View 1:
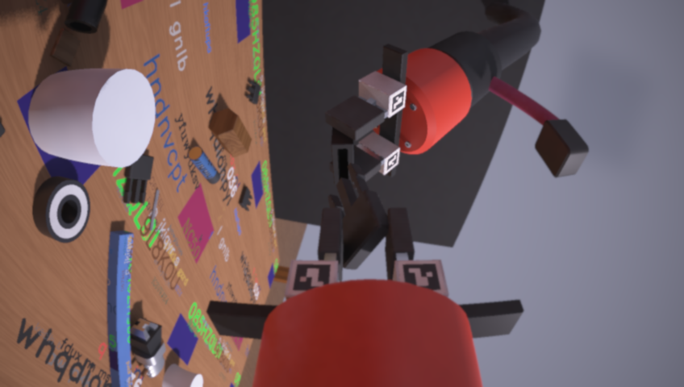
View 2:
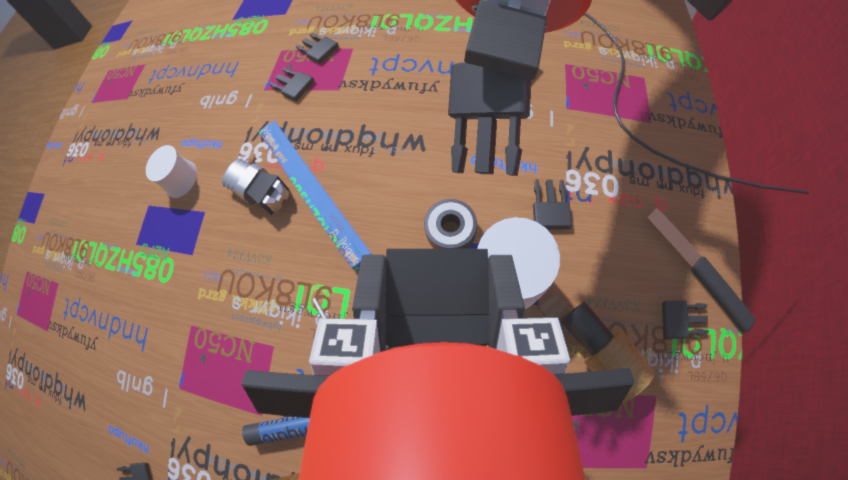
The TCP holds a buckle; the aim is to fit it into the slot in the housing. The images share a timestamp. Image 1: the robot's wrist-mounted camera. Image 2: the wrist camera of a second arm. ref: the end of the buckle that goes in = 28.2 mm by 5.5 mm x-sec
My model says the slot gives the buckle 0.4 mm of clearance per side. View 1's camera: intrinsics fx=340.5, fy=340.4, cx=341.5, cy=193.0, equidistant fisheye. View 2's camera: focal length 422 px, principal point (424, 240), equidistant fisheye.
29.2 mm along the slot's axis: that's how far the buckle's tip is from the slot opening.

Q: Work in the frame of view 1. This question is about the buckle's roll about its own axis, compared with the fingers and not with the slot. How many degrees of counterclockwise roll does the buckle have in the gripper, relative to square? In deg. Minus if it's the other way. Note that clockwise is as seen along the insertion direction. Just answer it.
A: -30

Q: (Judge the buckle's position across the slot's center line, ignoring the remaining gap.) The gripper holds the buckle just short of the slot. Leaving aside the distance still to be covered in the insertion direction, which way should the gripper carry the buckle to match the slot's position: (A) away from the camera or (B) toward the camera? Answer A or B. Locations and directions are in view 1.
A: A

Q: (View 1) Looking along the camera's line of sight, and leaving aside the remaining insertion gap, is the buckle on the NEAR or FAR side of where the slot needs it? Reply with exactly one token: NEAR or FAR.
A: NEAR

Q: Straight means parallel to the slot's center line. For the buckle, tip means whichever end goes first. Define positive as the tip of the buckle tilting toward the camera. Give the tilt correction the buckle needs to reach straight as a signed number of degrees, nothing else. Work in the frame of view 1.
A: 5

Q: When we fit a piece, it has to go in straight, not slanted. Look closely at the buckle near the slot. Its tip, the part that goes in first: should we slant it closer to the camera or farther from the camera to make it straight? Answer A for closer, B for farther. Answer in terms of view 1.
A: A

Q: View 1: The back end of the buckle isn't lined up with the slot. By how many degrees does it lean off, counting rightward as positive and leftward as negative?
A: +15°

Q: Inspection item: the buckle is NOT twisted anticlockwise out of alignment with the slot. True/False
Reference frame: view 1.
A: True

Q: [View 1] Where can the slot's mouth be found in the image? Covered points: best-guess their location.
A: (343, 165)

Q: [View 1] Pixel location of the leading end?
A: (342, 182)

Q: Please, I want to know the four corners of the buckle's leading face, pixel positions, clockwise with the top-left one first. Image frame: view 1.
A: (350, 162), (359, 165), (336, 199), (327, 197)

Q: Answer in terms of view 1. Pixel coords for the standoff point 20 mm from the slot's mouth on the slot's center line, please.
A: (342, 190)

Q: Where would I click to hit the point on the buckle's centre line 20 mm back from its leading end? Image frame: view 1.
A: (352, 210)

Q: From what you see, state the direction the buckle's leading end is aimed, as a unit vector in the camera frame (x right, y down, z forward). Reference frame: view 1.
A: [-0.24, -0.70, 0.68]

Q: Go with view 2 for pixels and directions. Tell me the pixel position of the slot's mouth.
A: (436, 251)

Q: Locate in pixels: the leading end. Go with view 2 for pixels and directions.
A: (484, 173)

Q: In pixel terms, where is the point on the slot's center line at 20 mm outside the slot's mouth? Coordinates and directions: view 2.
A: (436, 197)

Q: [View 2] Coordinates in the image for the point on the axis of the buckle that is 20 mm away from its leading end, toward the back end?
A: (487, 122)

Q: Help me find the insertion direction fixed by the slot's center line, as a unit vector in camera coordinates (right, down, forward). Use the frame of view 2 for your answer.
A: [0.00, 0.98, -0.18]

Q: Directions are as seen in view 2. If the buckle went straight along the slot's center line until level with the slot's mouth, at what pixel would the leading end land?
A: (486, 250)

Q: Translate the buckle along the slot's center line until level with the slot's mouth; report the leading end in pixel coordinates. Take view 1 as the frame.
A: (344, 144)

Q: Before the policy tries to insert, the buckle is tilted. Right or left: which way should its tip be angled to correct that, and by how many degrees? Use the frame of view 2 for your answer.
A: Right, 6 degrees
